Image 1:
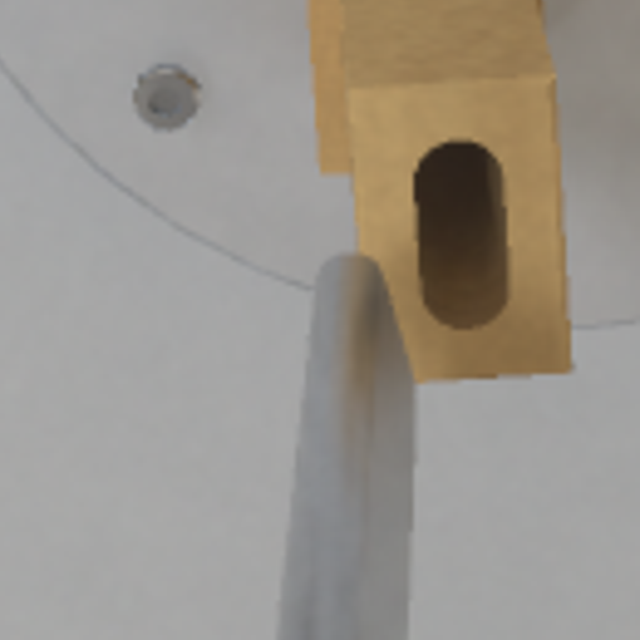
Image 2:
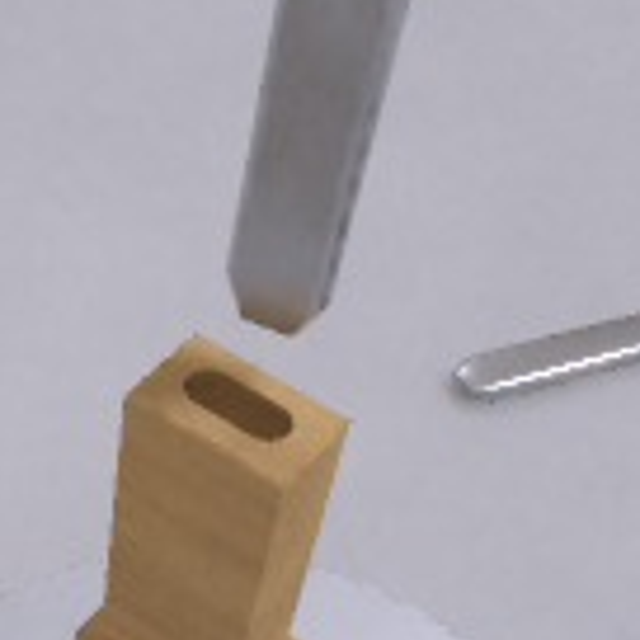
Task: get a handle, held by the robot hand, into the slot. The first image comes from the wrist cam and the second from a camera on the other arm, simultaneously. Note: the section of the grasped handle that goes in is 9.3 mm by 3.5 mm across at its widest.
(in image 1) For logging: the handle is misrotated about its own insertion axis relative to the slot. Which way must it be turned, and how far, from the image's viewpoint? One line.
clockwise 12 degrees
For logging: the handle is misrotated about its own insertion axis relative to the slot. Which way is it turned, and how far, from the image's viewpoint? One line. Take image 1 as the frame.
counterclockwise 12 degrees
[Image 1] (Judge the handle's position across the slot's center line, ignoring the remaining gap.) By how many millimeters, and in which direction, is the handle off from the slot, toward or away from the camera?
0.8 mm away from the camera
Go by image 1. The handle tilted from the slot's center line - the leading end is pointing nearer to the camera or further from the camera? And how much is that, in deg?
Nearer, 1 degree
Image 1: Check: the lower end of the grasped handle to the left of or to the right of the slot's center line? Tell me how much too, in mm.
Left, 5.2 mm
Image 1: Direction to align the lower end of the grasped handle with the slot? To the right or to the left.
Right
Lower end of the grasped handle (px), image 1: (368, 304)
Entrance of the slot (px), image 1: (462, 235)
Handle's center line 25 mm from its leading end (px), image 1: (350, 549)
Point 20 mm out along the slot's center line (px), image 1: (489, 402)
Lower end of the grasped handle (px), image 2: (270, 321)
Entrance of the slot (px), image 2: (238, 404)
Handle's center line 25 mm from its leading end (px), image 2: (331, 46)
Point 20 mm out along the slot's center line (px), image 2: (274, 217)
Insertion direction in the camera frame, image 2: [-0.09, 0.62, 0.78]
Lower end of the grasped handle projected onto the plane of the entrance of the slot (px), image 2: (260, 367)
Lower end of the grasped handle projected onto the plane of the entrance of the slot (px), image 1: (364, 262)
